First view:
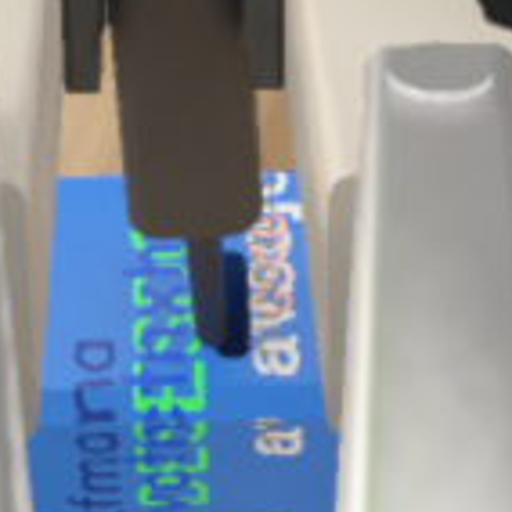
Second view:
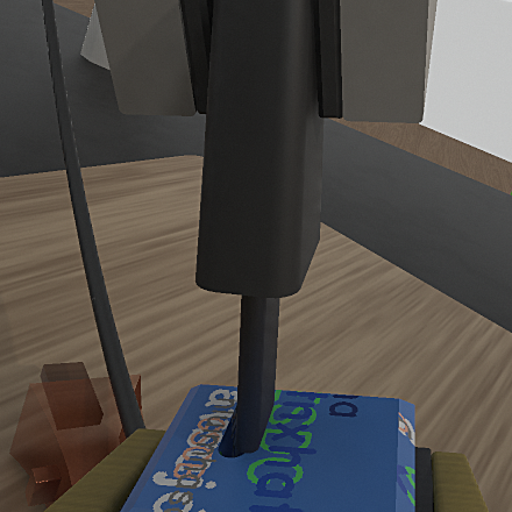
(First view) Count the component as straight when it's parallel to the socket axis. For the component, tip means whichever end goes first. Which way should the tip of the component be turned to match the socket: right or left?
Left

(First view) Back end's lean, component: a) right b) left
b

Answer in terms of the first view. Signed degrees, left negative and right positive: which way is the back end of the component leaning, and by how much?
-3°

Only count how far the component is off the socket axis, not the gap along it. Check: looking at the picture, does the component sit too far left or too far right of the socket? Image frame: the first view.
Too far left
